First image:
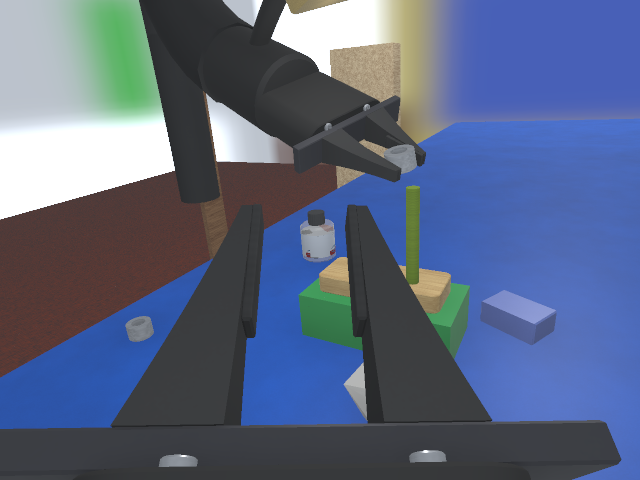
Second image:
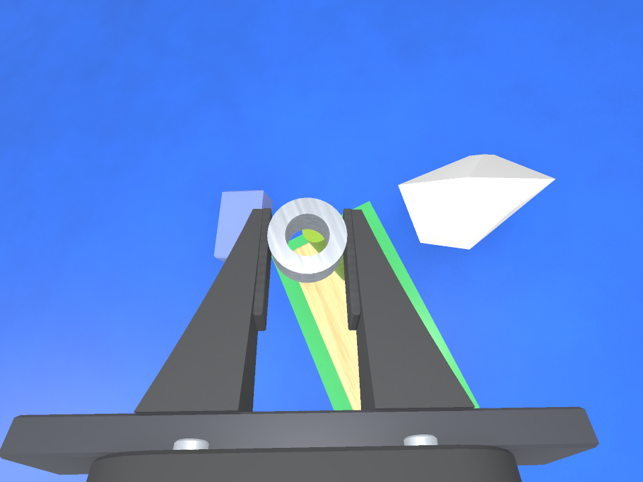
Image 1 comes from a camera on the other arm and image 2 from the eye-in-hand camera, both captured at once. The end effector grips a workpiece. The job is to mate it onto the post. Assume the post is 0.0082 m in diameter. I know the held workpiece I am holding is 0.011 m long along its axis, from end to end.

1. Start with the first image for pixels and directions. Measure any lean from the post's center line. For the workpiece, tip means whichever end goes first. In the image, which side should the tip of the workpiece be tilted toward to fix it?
Left
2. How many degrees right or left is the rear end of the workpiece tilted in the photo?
9° left.
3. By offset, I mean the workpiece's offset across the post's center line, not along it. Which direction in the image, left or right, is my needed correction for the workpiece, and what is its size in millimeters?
Right, 6.6 mm
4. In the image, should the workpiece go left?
No
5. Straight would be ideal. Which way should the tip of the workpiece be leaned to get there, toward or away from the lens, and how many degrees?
Toward the lens, 11°
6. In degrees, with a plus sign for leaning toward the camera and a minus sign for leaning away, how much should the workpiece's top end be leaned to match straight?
-11°
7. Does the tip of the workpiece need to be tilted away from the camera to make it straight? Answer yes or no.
no
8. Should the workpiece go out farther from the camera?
No
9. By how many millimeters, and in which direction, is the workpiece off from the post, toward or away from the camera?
5.5 mm away from the camera
